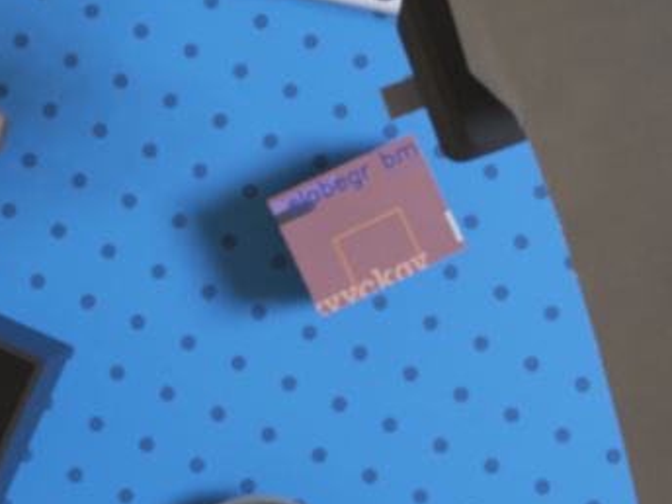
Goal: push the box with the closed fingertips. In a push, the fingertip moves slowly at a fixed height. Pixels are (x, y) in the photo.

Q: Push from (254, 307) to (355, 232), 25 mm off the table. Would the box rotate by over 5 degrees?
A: No.

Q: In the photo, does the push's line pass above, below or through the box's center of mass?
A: Through it

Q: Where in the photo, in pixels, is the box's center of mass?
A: (366, 222)

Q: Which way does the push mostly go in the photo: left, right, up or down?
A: right
